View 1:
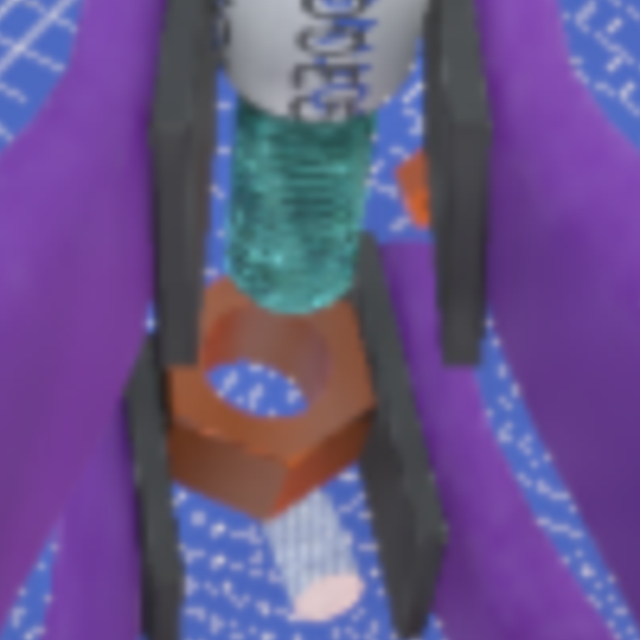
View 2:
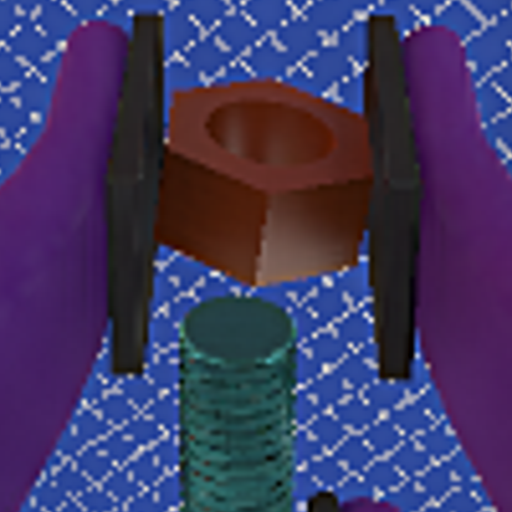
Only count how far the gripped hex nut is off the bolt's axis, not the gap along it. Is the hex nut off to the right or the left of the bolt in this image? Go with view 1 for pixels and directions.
The left

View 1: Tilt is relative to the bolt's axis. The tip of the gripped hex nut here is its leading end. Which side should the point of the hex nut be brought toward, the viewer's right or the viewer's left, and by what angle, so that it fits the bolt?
The viewer's left, 7°

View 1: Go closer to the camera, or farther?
Farther.
